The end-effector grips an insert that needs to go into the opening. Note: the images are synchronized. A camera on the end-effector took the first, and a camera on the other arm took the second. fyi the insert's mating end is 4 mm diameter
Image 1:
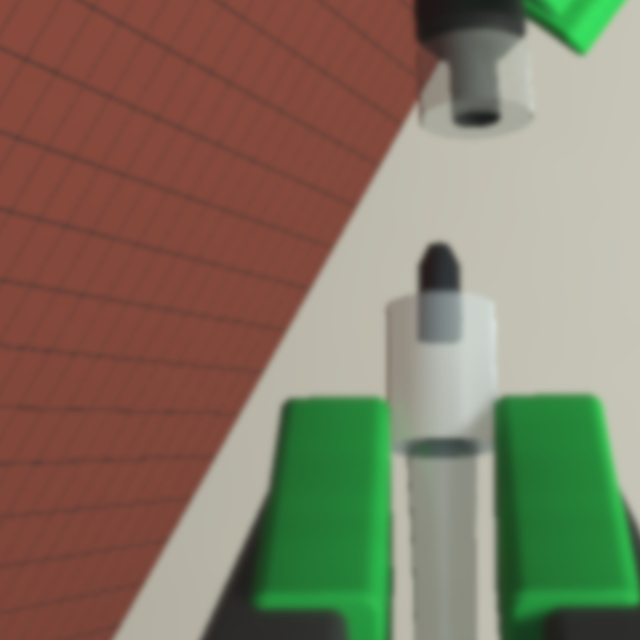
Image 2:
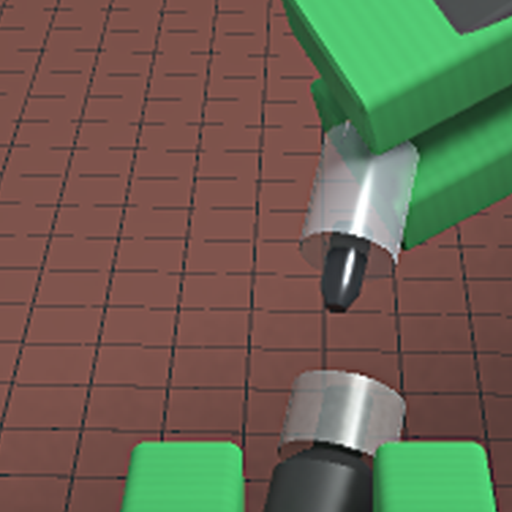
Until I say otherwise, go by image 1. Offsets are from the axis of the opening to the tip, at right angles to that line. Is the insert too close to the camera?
No.
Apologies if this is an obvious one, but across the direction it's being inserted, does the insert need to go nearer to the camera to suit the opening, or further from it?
nearer
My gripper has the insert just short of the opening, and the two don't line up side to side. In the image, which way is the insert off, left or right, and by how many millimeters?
Left, 4.1 mm
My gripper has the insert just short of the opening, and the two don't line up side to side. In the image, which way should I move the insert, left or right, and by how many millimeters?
Right, 4.1 mm
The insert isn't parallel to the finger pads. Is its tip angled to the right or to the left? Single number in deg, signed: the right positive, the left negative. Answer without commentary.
0
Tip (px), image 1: [438, 245]
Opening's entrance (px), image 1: [476, 119]
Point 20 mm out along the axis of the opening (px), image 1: [490, 334]
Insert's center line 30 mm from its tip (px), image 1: [444, 588]
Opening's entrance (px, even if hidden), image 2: [349, 395]
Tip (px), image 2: [335, 308]
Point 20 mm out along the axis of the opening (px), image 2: [391, 204]
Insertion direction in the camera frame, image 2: [-0.21, 0.83, -0.52]
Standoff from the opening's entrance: 0.0104 m
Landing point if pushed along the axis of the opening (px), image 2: [312, 407]
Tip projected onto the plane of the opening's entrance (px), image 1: [432, 138]
